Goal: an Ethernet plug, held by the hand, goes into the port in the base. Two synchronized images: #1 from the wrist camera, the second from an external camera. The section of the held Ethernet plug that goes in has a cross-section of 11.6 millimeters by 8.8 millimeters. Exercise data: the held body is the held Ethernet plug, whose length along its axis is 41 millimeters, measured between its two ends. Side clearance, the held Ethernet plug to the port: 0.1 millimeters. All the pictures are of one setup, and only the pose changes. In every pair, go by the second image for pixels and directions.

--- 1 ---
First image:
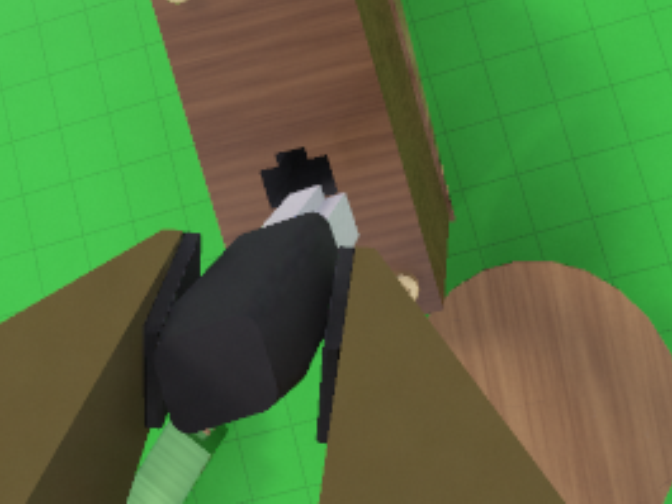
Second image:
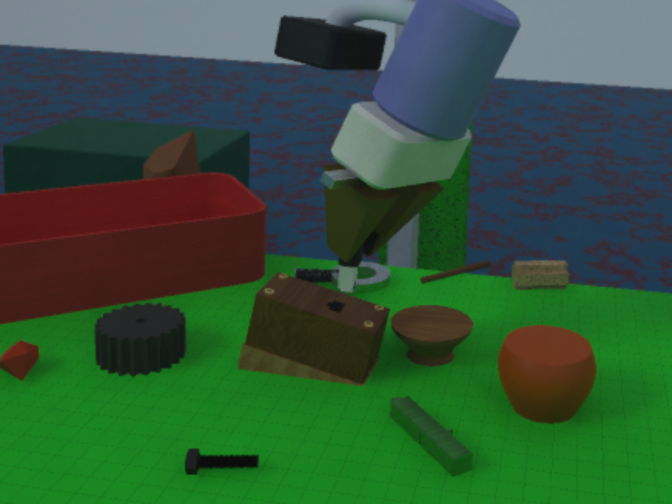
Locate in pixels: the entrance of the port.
[337, 306]

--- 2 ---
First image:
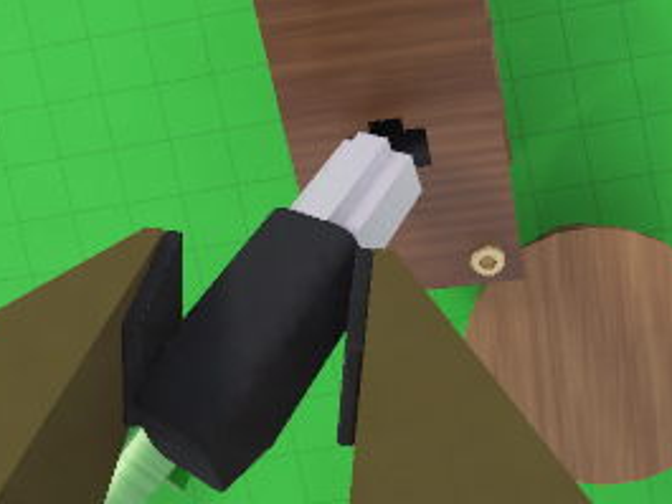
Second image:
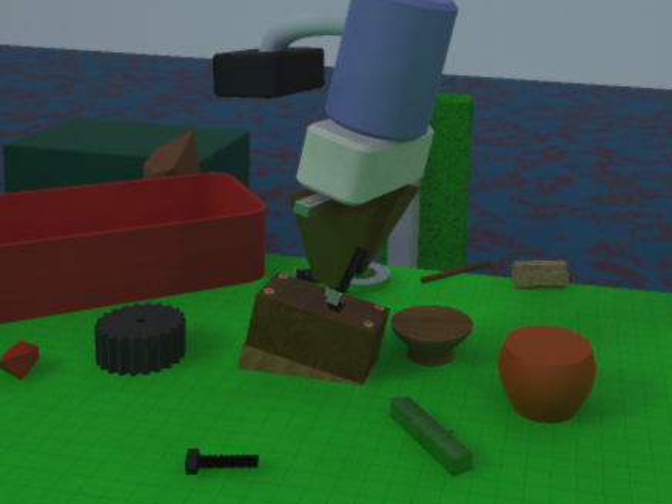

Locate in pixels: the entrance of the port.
[337, 306]

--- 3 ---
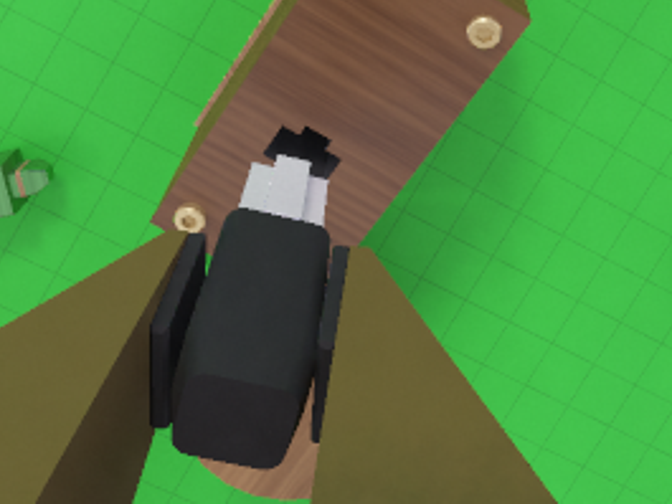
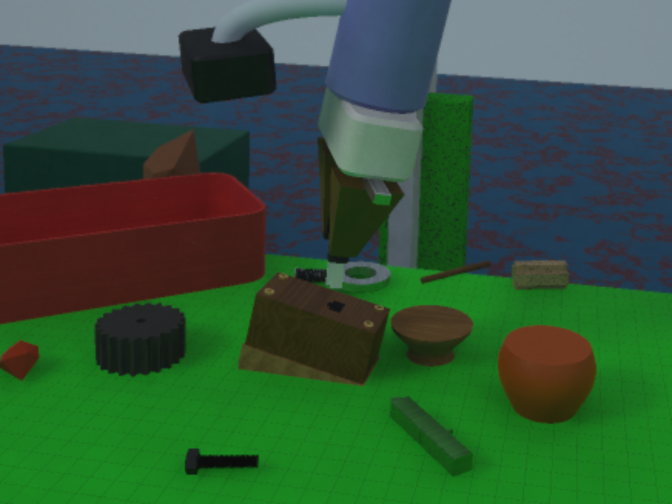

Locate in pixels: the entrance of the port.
[337, 306]
